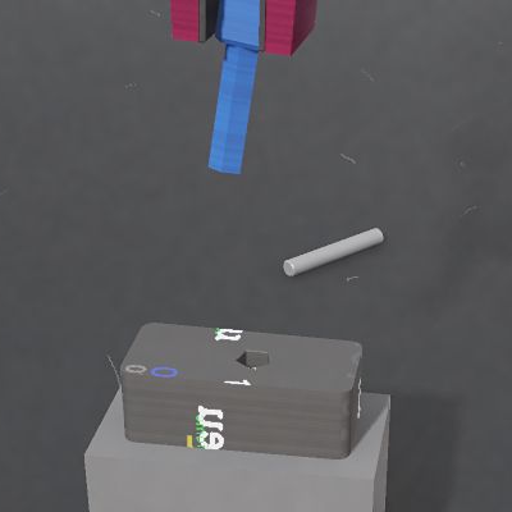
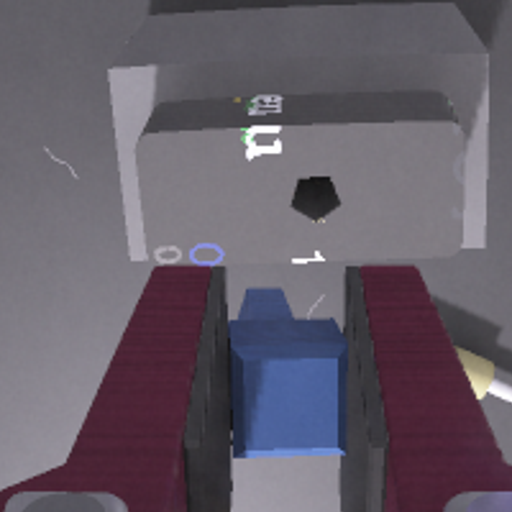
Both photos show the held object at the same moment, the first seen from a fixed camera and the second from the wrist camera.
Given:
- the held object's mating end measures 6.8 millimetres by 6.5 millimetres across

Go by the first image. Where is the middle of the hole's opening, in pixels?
(254, 358)
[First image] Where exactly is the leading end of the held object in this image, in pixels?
(225, 169)
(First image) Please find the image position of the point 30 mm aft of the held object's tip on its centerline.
(246, 29)
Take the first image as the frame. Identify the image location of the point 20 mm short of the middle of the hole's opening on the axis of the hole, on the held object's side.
(253, 282)
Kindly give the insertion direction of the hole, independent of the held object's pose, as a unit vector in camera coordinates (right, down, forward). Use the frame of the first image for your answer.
[-0.12, 0.85, 0.52]
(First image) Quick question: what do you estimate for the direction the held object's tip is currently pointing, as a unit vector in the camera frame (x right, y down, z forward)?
[-0.22, 0.94, 0.28]
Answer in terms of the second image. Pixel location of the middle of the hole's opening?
(315, 197)
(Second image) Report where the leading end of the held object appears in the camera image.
(264, 311)
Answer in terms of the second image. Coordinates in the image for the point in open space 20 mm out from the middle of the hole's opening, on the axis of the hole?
(315, 246)
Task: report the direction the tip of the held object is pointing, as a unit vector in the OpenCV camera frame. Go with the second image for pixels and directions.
[-0.08, -0.29, 0.95]
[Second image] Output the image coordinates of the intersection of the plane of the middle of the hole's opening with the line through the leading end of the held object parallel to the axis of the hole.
(275, 183)
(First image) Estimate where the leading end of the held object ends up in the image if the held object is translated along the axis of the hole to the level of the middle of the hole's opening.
(229, 350)
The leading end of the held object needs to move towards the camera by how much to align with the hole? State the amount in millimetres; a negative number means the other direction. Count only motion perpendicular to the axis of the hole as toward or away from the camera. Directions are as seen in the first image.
3.8
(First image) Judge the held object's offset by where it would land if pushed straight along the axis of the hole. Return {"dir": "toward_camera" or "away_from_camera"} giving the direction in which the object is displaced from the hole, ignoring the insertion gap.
{"dir": "away_from_camera"}
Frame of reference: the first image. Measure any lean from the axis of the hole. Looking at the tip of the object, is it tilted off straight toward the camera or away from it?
Toward
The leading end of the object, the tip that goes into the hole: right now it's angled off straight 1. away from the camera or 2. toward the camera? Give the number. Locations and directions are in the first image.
2
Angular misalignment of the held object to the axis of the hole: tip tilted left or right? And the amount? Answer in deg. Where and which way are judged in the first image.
Left, 9°
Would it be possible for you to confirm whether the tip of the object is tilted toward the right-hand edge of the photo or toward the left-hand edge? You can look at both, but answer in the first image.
It is tilted toward the left-hand edge.
